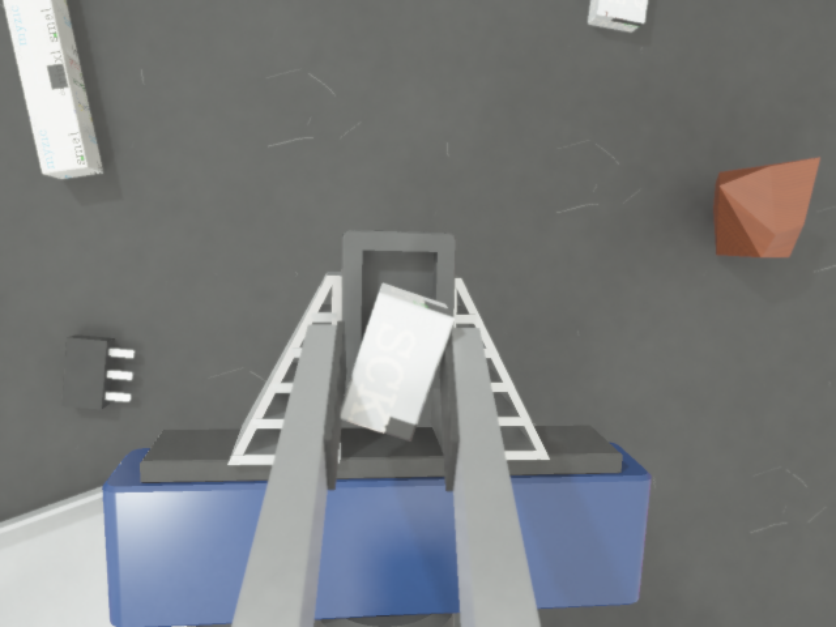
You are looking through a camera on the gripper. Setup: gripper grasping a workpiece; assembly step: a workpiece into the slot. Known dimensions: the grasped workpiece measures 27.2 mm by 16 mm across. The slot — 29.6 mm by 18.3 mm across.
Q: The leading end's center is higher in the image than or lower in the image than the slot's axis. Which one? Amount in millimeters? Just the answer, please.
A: 8.1 mm lower
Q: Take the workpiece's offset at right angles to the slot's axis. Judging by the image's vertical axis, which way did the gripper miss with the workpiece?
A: Down
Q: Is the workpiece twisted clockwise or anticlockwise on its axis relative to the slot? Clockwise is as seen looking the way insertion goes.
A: Clockwise
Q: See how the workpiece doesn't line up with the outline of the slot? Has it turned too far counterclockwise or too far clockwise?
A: clockwise
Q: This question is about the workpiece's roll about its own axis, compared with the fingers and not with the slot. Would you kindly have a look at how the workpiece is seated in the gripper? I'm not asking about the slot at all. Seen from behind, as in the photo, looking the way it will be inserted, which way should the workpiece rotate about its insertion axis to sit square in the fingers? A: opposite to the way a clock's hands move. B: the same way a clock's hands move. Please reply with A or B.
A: A
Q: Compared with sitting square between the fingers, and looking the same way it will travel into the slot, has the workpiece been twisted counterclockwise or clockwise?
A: clockwise
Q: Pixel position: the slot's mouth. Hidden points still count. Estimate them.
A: (398, 311)
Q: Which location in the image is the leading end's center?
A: (395, 346)
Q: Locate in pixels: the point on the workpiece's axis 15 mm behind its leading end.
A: (395, 357)
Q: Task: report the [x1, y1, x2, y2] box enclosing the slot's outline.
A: [360, 250, 437, 370]
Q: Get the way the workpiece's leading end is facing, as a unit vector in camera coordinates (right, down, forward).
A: [-0.04, -0.13, 0.99]
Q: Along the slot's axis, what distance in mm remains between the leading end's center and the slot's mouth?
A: Can't tell exactly from nearly end-on: roughly 0 to 7 mm. A side view would settle it.
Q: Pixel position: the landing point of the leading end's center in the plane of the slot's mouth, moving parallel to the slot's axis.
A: (394, 344)
